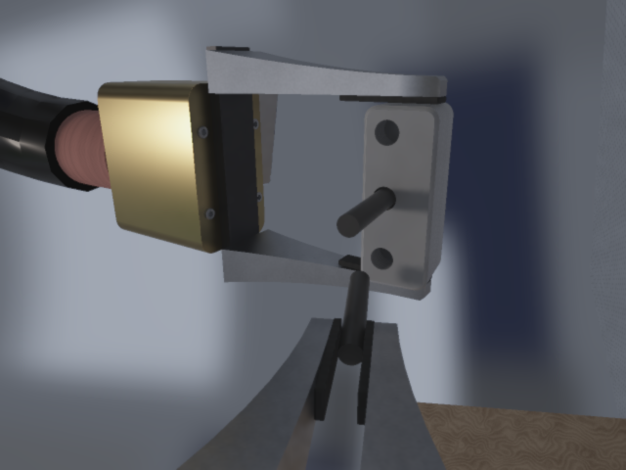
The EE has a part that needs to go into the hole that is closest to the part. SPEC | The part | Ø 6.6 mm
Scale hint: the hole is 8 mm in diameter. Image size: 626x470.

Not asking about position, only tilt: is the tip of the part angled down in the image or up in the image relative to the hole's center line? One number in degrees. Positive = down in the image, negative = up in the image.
-3
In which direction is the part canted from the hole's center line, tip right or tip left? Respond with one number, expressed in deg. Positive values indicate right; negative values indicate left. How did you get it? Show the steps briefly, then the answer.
Tip at (359, 279)
30 mm back along its center line: (353, 331)
If it were straight, that would be at (320, 321)
The difference has a component of 32.2 px right
At about 3.47 px/mm, that's 32.2 / 3.47 = 9.3 mm
Its tail end leans asin(9.3 / 30) = 18° that way, so its tip points left
=> -18
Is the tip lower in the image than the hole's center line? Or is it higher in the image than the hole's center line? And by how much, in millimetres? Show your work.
Tip at (359, 279), hole at (381, 258)
Gap along the axis ≈ 9.5 mm
Pushed straight in, it lands at (369, 269)
Its miss has a component of 12.3 px down in the image
Scale that way ≈ 2.7 px/mm
Offset = 12.3 / 2.7 = 4.6 mm
=> lower, 4.6 mm
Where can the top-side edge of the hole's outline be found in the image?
(382, 247)
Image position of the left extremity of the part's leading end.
(349, 279)
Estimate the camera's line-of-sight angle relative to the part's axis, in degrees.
28 degrees
